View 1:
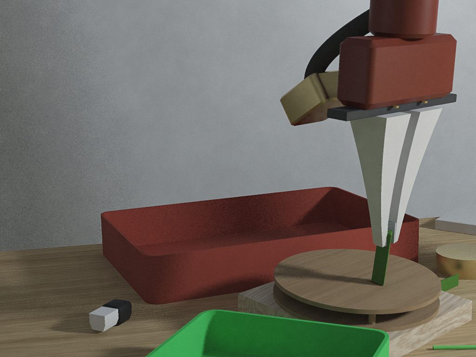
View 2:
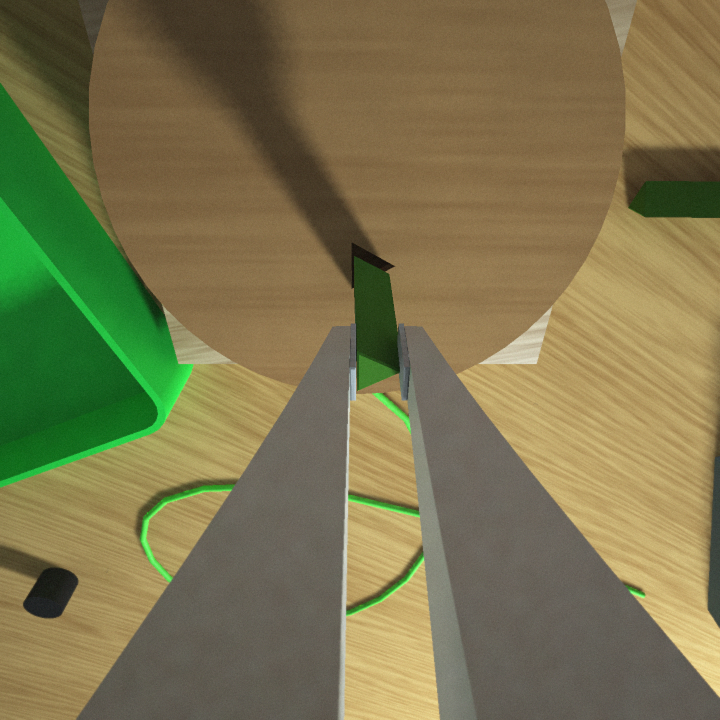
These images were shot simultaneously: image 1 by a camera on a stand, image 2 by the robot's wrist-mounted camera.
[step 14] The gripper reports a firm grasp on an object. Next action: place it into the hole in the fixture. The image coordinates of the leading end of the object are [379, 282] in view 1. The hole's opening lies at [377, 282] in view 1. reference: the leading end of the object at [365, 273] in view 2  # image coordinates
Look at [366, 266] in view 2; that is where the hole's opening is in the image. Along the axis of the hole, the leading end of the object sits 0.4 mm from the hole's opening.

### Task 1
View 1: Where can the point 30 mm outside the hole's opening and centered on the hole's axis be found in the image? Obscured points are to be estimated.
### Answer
[380, 243]

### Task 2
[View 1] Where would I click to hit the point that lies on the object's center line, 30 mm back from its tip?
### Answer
[385, 244]

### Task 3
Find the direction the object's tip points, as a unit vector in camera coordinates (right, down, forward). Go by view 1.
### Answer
[-0.09, 0.96, 0.28]

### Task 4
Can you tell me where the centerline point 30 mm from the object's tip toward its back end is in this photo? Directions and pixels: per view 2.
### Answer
[370, 343]

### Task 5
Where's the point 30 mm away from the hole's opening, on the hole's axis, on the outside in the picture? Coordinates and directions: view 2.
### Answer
[368, 327]

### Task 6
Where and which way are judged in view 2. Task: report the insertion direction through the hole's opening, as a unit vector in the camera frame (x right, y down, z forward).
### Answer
[0.00, -0.59, 0.81]

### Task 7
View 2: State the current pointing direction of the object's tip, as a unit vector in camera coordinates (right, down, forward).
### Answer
[-0.03, -0.64, 0.76]

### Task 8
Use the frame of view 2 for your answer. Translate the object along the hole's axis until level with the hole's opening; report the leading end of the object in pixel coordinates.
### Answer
[365, 272]

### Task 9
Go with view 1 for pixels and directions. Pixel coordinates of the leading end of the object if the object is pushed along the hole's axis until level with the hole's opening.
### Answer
[379, 283]

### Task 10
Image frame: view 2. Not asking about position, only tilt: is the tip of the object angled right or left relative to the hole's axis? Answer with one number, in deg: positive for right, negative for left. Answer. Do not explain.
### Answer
-1

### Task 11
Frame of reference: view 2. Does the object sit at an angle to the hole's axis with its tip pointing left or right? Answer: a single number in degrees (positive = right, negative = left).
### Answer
-1

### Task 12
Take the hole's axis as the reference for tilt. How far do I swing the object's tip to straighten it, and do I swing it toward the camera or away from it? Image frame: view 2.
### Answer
4°, away from the camera

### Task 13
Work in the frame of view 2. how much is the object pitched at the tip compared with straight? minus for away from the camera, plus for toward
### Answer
+4°

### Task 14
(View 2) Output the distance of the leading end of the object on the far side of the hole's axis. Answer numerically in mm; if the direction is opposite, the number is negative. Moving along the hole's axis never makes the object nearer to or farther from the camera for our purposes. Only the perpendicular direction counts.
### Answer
1.9

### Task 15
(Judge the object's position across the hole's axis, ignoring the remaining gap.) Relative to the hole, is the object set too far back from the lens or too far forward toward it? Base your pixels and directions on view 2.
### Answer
Too far back from the lens, 1.9 mm.

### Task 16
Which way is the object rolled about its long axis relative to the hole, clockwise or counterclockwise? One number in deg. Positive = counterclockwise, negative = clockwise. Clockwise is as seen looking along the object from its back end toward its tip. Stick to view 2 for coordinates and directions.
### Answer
0
